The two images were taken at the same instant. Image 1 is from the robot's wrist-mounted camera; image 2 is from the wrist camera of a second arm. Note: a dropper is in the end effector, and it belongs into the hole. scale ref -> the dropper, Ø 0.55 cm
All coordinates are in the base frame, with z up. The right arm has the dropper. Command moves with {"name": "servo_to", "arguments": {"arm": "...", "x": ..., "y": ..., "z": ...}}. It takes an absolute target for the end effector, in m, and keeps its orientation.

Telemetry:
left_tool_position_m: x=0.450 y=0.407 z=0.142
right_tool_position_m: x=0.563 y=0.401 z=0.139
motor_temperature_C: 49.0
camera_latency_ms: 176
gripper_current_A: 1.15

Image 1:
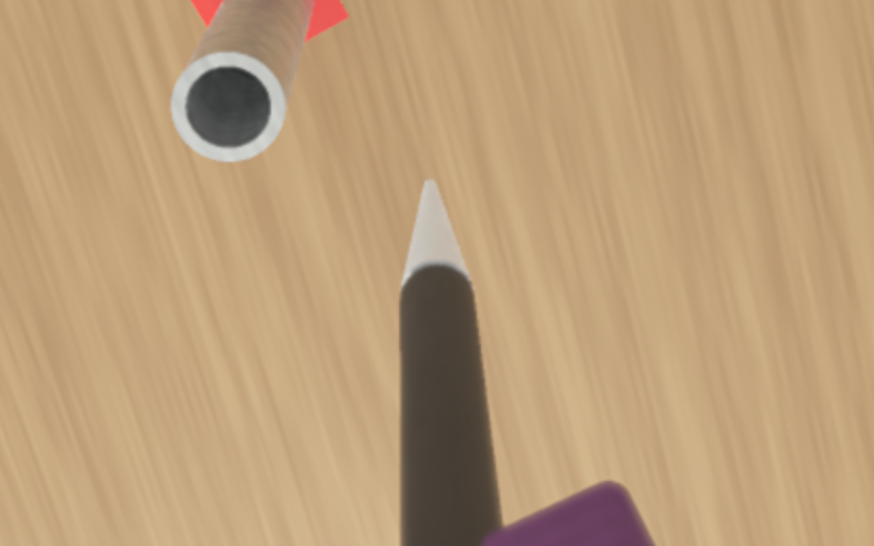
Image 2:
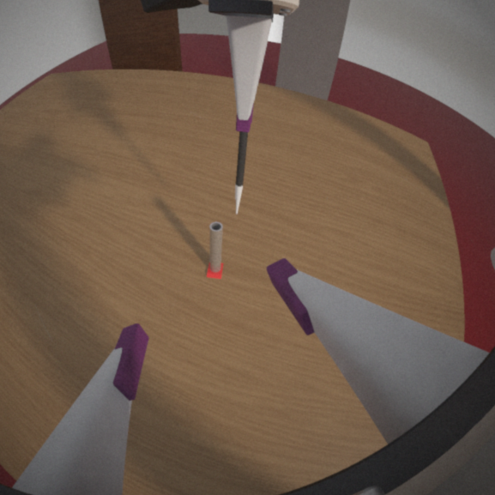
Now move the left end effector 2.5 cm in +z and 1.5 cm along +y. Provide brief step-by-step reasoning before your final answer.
Now at x=0.450 y=0.407 z=0.142
Move by x=0.000 y=0.015 z=0.025
x: 0.450 + 0.000 = 0.450
y: 0.407 + 0.015 = 0.422
z: 0.142 + 0.025 = 0.167
Answer: {"name": "servo_to", "arguments": {"arm": "left", "x": 0.450, "y": 0.422, "z": 0.167}}
